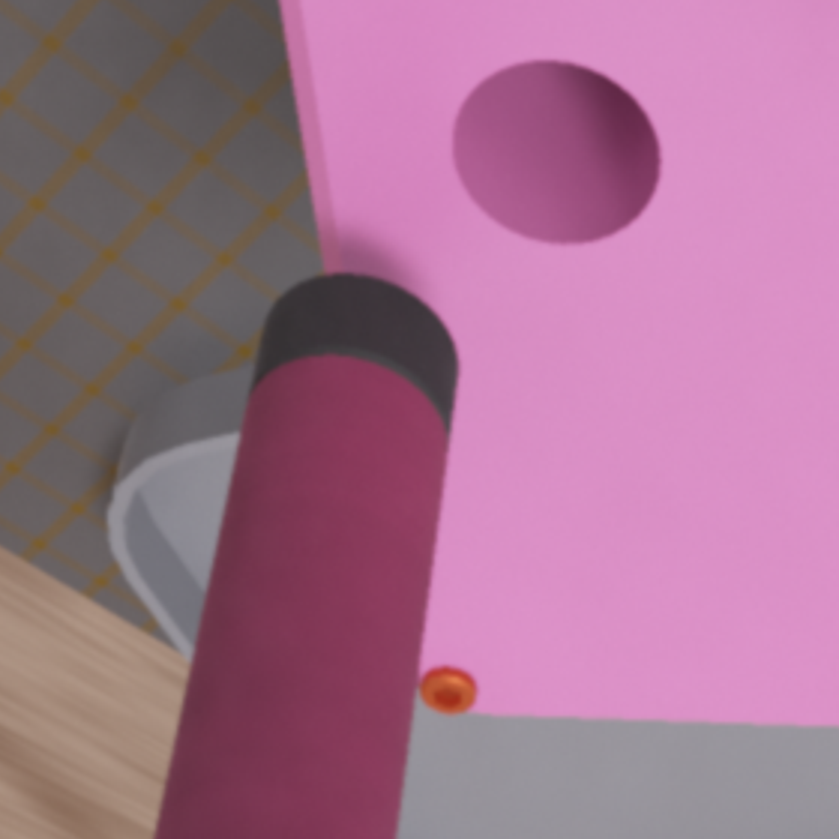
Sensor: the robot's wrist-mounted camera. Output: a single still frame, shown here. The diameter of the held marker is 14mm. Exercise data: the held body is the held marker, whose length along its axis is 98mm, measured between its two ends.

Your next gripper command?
Shift the held marker 1.16 cm right and 1.27 cm closer to the camera. Then guide it straight in.
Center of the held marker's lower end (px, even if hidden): (362, 348)
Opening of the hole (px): (556, 156)
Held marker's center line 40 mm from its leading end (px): (290, 765)
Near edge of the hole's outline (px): (572, 63)
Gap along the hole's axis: 0.87 cm
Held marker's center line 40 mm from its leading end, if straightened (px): (292, 779)
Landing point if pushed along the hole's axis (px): (375, 269)
